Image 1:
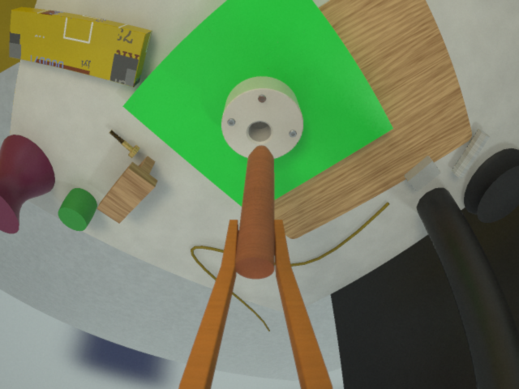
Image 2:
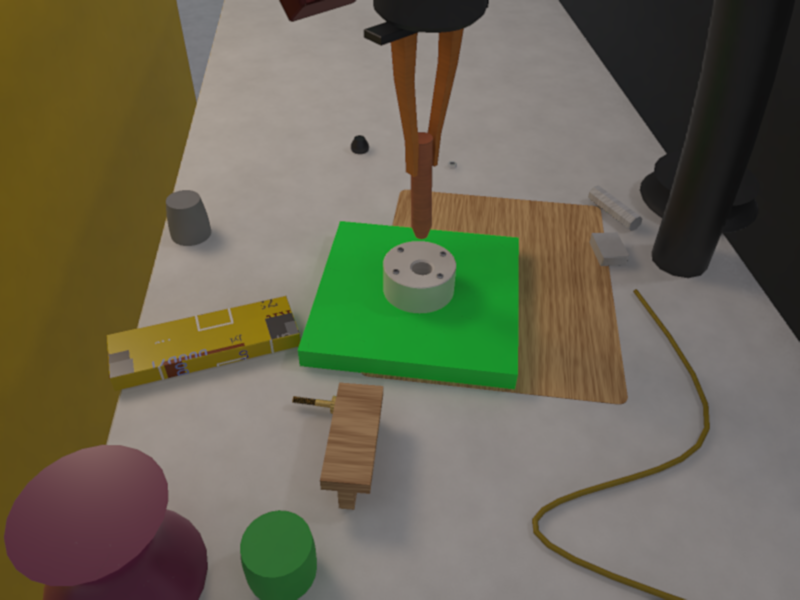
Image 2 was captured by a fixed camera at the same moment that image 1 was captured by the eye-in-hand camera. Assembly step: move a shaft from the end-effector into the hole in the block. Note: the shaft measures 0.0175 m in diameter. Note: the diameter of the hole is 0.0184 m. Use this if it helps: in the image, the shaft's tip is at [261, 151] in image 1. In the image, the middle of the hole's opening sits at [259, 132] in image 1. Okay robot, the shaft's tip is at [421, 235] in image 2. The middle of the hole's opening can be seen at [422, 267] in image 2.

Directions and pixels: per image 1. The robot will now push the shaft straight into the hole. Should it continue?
No. Swing the shaft's tail end 3° to the right, pivoting on its leading end. Shift the shaft 0.8 mm to the left and 3.4 mm further from the camera. Then slide it straight in.
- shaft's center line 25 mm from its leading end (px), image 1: [260, 173]
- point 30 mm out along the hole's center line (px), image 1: [260, 153]
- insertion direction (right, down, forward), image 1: [0.00, -0.67, 0.74]
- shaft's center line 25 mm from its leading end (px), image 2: [421, 211]
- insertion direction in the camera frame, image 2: [-0.02, 0.73, 0.68]
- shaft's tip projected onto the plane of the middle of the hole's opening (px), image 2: [420, 265]
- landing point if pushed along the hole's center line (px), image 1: [260, 129]
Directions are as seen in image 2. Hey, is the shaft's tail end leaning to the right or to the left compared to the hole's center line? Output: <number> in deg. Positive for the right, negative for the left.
-2
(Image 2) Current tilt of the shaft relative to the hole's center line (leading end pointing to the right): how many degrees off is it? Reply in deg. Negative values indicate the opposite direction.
+2
